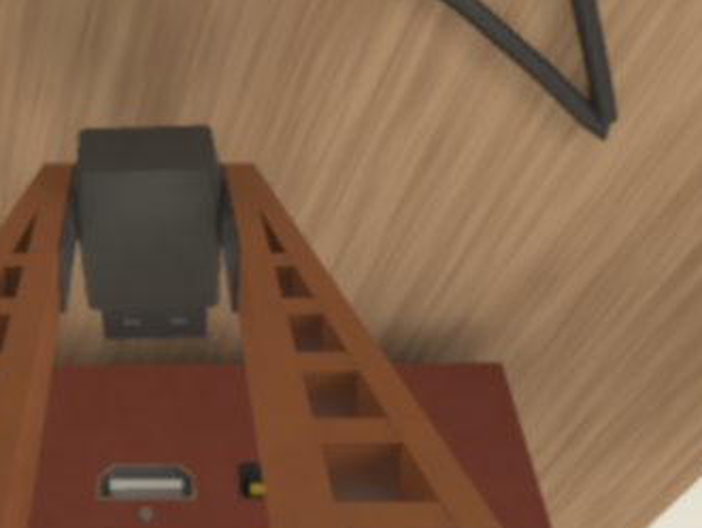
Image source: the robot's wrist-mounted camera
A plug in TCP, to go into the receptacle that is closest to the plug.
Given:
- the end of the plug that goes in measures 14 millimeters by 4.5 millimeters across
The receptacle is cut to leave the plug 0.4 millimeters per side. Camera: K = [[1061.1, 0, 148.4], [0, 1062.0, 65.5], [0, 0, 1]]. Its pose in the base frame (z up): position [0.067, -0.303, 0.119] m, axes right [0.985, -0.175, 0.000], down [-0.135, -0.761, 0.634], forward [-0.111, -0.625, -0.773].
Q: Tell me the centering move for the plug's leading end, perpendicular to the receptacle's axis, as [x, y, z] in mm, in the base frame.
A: [-1.8, 0.3, 1.6]
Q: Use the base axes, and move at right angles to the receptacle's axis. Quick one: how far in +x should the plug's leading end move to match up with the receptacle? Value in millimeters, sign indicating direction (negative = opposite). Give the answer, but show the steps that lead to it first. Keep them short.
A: Move right ≈ -1.8 mm, along [0.99, -0.16, -0.01]
Move away from the camera ≈ -1.5 mm, along [-0.01, 0.00, -1.00]
x: -1.8 × 0.99 + -1.5 × -0.01 = -1.8 mm
So: -1.8
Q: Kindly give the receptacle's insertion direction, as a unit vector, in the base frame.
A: [-0.16, -0.99, 0.00]
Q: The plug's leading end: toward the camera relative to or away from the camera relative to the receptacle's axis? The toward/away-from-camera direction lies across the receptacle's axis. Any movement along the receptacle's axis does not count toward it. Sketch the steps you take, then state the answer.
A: Tip at [156, 325], receptacle at [146, 481]
Gap along the axis ≈ 37.9 mm
Pushed straight in, it lands at [157, 472]
Its miss has a component of 9.1 px away from the camera
Scale that way ≈ 5.88 px/mm
Offset = 9.1 / 5.88 = 1.5 mm
So: away
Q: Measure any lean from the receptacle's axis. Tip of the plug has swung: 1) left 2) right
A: 2
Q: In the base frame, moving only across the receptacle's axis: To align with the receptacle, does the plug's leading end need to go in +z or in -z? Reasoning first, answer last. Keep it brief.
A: Move right ≈ -1.8 mm, along [0.99, -0.16, -0.01]
Move away from the camera ≈ -1.5 mm, along [-0.01, 0.00, -1.00]
z: -1.8 × -0.01 + -1.5 × -1.0 = 1.5 mm
So: +z
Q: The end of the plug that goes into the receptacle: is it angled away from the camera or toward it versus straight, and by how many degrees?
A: Away from the camera, 3°
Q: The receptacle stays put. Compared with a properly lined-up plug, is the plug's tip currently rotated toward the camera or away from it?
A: The tip is rotated 3° away from the camera.
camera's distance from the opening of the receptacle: 18.0 cm
